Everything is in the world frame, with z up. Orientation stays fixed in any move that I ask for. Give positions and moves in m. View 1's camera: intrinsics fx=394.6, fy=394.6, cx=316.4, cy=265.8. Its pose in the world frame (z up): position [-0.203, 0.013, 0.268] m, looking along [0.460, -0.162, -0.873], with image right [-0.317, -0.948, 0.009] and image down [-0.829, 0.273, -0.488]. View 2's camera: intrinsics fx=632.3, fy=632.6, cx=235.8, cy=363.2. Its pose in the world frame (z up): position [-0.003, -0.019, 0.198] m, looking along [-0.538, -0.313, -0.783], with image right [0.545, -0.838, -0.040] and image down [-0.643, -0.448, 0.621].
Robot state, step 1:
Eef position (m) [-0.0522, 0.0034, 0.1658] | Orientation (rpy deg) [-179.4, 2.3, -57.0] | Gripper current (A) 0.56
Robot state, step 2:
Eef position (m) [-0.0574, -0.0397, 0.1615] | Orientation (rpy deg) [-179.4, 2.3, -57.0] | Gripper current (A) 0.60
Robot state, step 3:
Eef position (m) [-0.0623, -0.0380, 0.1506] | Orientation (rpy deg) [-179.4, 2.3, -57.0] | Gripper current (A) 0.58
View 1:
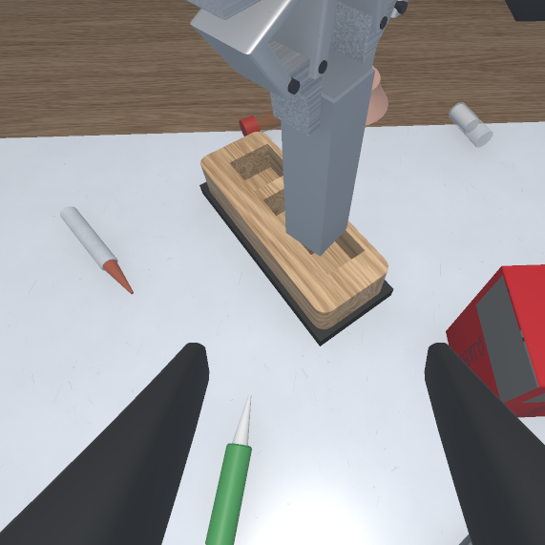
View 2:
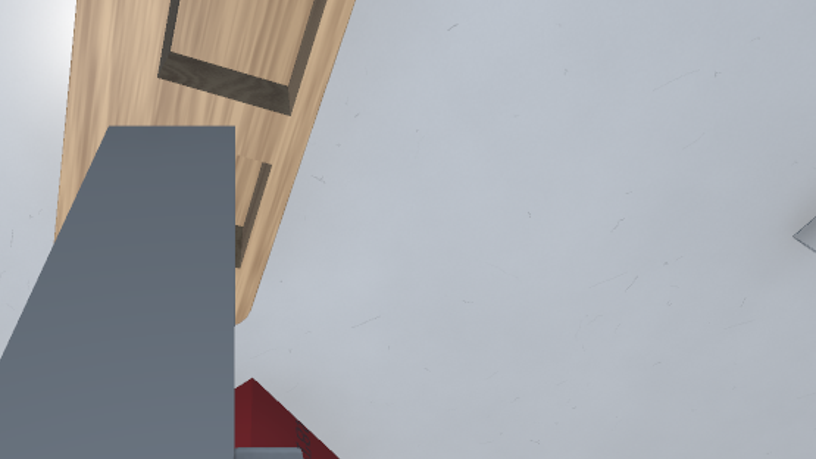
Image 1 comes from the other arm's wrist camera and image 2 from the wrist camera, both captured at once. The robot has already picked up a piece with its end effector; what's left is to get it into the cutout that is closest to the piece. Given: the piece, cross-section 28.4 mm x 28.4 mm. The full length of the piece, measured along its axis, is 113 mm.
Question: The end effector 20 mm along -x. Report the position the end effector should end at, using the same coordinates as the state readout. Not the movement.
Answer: [-0.0823, -0.0380, 0.1506]

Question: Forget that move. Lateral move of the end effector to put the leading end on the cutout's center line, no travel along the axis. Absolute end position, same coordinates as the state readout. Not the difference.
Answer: [-0.0692, -0.0472, 0.1506]

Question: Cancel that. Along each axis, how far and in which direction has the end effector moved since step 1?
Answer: [-0.0101, -0.0414, -0.0152]
